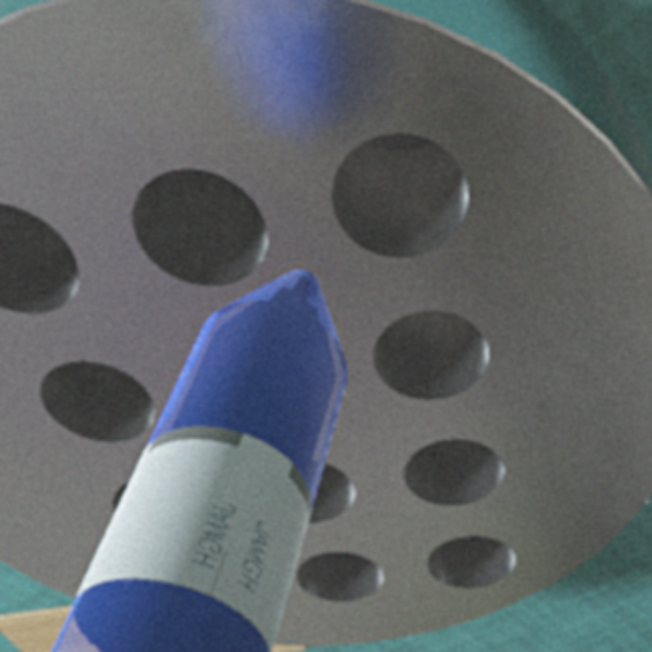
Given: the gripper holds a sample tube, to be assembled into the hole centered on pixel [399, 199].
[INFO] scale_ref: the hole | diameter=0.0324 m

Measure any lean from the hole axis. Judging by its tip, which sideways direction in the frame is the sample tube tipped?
Right
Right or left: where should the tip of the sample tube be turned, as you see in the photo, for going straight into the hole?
left
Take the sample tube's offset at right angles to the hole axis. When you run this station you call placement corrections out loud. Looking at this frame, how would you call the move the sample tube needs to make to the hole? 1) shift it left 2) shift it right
2
